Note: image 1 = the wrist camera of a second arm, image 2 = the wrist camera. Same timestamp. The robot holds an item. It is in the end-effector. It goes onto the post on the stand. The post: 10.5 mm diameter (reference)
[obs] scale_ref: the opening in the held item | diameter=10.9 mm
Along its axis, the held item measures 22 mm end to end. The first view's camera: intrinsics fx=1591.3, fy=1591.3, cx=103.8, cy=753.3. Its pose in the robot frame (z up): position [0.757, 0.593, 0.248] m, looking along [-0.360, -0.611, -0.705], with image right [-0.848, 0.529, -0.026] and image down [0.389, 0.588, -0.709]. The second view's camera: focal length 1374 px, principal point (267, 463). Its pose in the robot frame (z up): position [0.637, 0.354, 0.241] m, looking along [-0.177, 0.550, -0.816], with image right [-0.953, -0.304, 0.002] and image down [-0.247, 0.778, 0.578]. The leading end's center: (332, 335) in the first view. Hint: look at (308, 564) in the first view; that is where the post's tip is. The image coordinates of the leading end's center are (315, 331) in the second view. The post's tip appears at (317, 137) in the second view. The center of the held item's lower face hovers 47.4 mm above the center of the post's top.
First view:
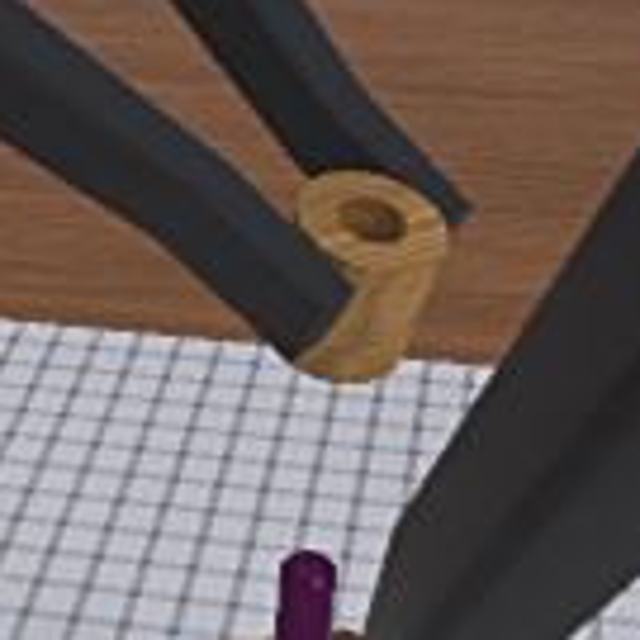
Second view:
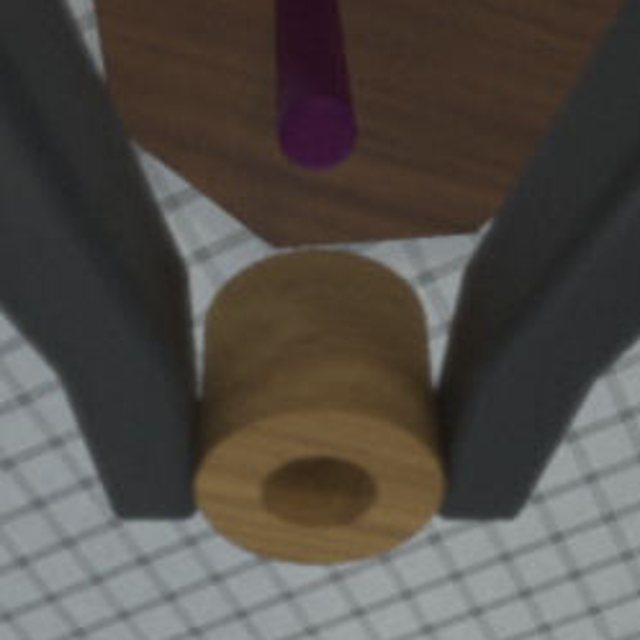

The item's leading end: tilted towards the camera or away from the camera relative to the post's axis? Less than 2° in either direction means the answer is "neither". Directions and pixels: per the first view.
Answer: away

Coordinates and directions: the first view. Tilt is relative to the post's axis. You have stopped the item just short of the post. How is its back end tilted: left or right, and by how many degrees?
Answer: Right, 12°

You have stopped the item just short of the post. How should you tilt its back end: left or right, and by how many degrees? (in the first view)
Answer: Left, 12°

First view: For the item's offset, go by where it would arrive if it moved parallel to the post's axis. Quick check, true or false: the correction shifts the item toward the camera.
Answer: False
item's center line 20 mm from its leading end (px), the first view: (369, 229)
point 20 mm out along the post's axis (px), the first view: (316, 471)
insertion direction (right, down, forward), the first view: [0.03, 0.71, 0.70]
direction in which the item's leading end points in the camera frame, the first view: [-0.16, 0.57, 0.81]
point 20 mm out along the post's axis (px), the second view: (322, 202)
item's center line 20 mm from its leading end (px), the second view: (318, 480)
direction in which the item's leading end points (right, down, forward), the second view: [0.01, -0.76, 0.64]
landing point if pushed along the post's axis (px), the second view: (304, 152)
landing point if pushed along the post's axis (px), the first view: (312, 573)
